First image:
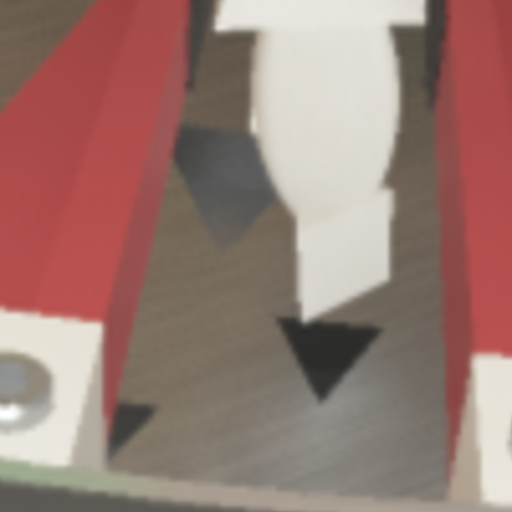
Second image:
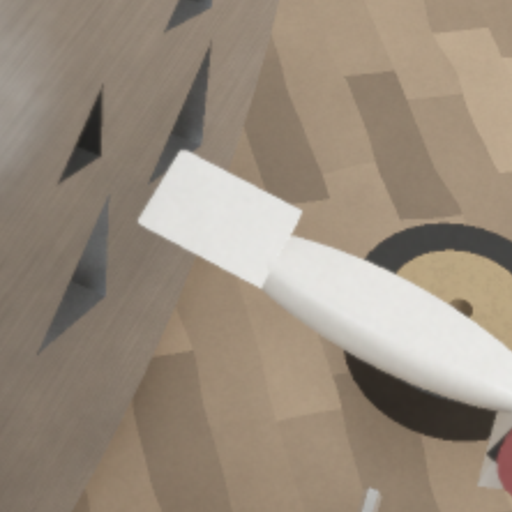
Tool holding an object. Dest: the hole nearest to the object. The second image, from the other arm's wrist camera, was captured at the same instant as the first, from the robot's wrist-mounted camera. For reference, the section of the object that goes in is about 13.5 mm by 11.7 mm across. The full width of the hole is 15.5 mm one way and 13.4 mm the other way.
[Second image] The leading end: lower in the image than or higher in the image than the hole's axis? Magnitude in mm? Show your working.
Leading end at (155, 198), hole at (87, 141)
Gap along the axis ≈ 11.6 mm
Pushed straight in, it lands at (81, 168)
Its miss has a component of 26.6 px toward the bottom of the picture
Scale that way ≈ 7.17 px/mm
Offset = 26.6 / 7.17 = 3.7 mm
Answer: Lower, 3.7 mm
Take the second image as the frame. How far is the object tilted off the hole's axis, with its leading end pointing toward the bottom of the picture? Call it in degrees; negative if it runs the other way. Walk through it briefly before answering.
Leading end at (155, 198)
50 mm back along its center line: (484, 371)
If it were straight, that would be at (500, 340)
The difference has a component of 36.5 px toward the bottom of the picture
At about 7.61 px/mm, that's 36.5 / 7.61 = 4.8 mm
Its tail end leans asin(4.8 / 50) = 6° that way, so its leading end points toward the top of the picture
Answer: -6
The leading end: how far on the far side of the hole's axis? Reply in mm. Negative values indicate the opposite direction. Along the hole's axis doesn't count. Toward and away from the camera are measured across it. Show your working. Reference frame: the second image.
The second image: leading end at (155, 198), hole at (87, 141)
The first image: leading end at (330, 283), hole at (326, 349)
Let g be the gap along the axis, d the offset away from the second image's camera, and s the offset downward in the second image
s ≈ 3.7 mm
In the second image it looks 11.7 mm out along the axis: 0.95 g + 0.3 d = 11.7
In the first image it looks -0.7 mm across the axis (right is positive): -0.93 d + 0.36 s = -0.7
Solving: g = 11.6 mm, d = 2.2 mm
Answer: +2.2
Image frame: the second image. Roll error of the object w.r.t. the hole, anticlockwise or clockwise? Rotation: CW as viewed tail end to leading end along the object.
Clockwise
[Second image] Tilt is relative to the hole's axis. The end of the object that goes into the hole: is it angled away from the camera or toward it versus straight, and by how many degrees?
Toward the camera, 8°
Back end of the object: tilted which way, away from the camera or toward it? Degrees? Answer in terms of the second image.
Away from the camera, 8°
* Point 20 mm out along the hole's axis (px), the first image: (336, 279)
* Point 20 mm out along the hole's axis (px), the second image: (217, 194)
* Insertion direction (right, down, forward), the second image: [-0.89, -0.35, 0.28]
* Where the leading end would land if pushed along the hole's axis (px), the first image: (325, 322)
